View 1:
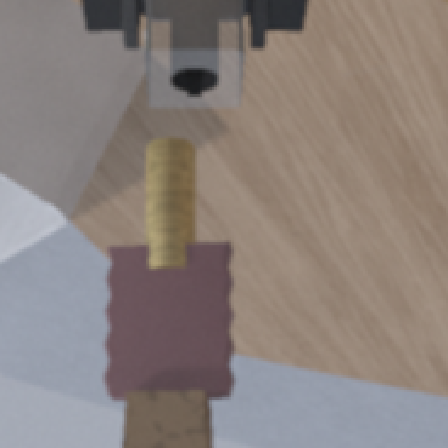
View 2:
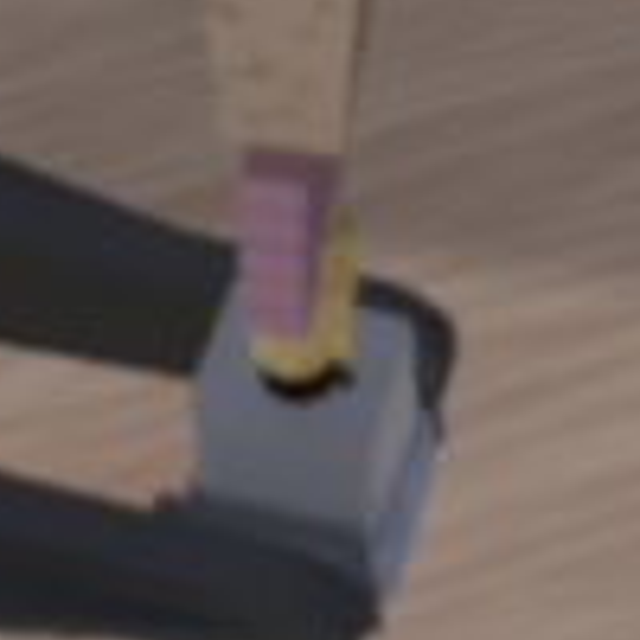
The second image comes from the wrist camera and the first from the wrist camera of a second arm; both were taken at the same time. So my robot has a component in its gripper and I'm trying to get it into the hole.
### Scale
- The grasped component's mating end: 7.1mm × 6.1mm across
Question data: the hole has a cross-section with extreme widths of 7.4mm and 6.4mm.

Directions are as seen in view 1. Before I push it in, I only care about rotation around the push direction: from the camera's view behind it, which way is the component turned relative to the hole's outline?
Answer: Counterclockwise
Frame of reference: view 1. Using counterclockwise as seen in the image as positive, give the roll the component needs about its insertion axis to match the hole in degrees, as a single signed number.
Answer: -7
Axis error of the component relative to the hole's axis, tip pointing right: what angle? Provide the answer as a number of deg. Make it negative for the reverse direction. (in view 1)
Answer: 0
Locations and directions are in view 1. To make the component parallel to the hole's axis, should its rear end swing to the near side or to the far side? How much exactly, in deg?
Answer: Near side, 3 degrees
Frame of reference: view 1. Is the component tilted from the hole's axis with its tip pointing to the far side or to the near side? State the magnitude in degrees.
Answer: Near side, 3 degrees
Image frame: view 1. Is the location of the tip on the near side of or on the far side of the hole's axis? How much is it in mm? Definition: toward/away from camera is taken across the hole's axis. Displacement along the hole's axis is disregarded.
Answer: Far side, 0.9 mm
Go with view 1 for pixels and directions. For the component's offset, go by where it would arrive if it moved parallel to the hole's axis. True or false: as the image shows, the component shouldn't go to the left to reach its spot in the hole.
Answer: True
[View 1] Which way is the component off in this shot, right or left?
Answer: It's off to the left.
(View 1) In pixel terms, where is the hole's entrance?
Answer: [194, 80]
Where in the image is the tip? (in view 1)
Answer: [171, 147]
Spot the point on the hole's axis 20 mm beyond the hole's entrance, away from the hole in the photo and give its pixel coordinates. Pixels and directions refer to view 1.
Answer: [194, 222]
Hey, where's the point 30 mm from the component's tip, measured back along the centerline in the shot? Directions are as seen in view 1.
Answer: [169, 383]
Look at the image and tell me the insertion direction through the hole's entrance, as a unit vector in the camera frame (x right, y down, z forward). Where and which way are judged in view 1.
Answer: [0.00, -0.91, 0.42]
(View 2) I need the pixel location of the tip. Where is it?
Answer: [293, 340]
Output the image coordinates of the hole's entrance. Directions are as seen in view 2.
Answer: [300, 367]
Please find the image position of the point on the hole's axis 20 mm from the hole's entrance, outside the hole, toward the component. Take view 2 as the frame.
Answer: [286, 222]
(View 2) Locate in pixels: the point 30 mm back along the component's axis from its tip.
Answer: [294, 102]
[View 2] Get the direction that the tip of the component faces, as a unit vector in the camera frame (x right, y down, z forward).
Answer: [-0.01, 0.49, 0.87]
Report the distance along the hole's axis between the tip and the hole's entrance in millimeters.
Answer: 9.3 mm
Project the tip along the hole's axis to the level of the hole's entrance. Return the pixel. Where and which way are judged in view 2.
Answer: [299, 403]
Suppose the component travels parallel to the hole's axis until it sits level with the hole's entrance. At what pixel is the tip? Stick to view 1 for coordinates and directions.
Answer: [172, 83]
